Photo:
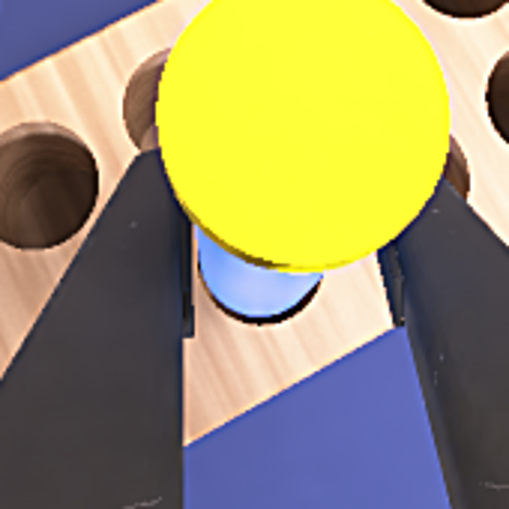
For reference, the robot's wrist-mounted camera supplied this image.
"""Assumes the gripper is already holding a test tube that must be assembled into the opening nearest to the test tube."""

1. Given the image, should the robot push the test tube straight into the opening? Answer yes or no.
Yes. It's lined up and straight, so slide it straight in.
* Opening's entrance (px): (261, 257)
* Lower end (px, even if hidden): (258, 253)
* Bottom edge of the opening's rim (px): (261, 325)
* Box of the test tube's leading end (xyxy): [205, 199, 312, 310]
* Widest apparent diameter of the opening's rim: 134 px
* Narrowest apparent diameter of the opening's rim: 127 px
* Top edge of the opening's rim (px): (260, 191)
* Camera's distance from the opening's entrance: 22.0 cm
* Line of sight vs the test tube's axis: 5 degrees
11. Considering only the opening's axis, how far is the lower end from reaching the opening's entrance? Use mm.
Hard to tell from nearly end-on: probably 0 to 18 mm. A side view would help.
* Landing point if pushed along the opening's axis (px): (258, 256)
